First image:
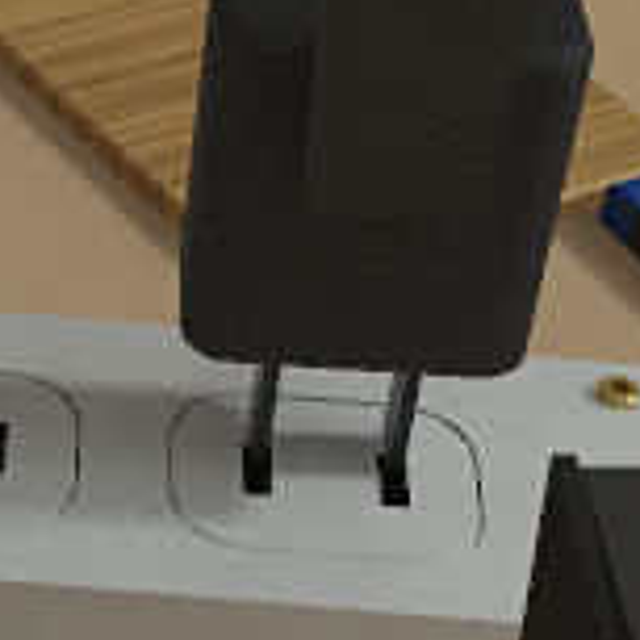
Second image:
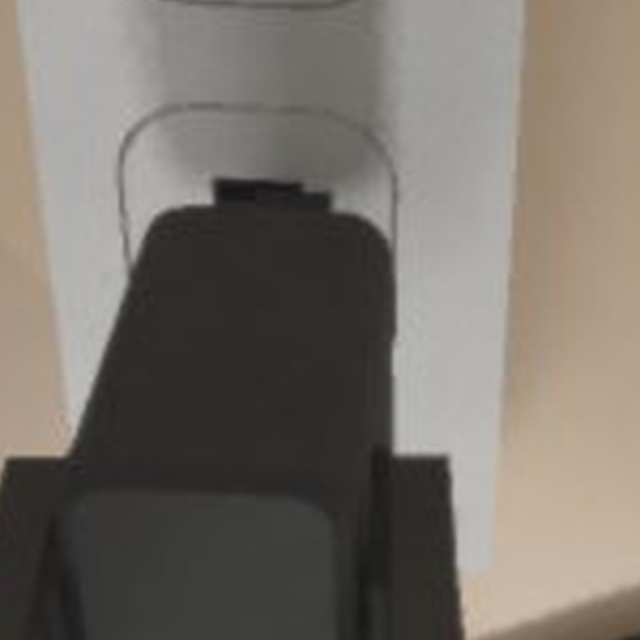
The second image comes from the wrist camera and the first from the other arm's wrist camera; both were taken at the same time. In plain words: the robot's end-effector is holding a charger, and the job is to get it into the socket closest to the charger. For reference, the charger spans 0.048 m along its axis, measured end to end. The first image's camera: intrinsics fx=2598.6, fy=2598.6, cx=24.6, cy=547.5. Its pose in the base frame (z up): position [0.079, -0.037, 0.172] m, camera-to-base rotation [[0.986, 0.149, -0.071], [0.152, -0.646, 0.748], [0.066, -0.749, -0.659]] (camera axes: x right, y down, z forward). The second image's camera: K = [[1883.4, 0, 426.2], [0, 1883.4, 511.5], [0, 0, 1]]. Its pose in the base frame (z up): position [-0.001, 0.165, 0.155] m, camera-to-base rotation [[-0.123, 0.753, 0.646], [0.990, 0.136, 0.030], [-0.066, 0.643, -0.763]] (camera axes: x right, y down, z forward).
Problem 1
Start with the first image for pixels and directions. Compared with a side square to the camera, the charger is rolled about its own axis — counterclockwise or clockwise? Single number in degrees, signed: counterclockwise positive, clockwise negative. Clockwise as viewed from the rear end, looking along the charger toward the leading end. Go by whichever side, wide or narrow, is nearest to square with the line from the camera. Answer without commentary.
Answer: 9.1

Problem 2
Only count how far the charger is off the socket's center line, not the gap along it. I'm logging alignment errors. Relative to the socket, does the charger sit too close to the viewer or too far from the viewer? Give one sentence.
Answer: It sits too far from the viewer.

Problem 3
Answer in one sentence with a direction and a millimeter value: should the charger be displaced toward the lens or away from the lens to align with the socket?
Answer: It should be displaced 3.3 mm toward the lens.
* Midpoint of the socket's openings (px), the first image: [325, 474]
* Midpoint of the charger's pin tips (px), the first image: [324, 449]
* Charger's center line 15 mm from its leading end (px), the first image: [346, 320]
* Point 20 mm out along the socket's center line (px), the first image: [357, 299]
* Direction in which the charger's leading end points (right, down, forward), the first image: [-0.06, 0.75, 0.66]
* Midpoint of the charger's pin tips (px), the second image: [299, 263]
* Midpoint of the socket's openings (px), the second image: [260, 259]
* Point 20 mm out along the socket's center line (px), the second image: [225, 399]
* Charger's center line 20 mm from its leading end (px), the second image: [269, 402]
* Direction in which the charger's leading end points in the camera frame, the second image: [0.06, -0.64, 0.77]
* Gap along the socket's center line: 0.2 mm
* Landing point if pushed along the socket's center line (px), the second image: [299, 261]
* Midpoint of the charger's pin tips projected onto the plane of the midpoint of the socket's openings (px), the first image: [324, 451]
